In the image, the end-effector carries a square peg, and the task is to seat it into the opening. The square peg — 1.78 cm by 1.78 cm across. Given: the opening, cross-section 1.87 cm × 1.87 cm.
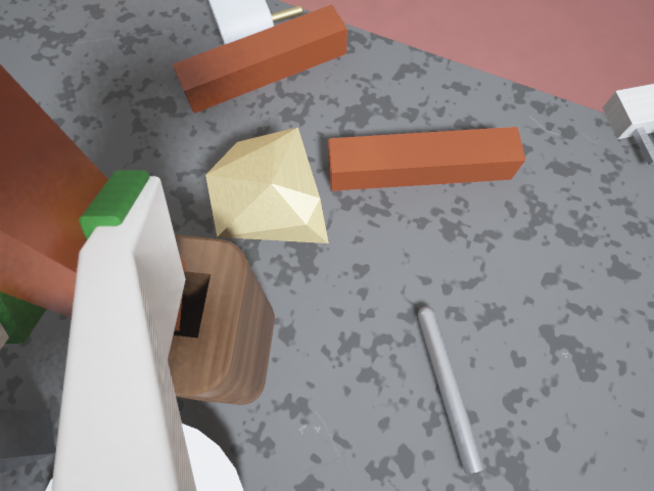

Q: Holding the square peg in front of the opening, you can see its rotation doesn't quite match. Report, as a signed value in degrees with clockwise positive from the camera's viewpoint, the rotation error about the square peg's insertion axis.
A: -6.8 degrees

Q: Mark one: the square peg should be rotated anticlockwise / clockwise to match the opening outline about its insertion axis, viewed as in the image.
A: clockwise

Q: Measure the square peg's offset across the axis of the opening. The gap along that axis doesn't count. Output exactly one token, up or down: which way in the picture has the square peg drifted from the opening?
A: down

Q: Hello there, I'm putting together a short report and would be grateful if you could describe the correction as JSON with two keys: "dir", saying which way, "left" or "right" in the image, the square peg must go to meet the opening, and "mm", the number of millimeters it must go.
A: {"dir": "right", "mm": 0.7}
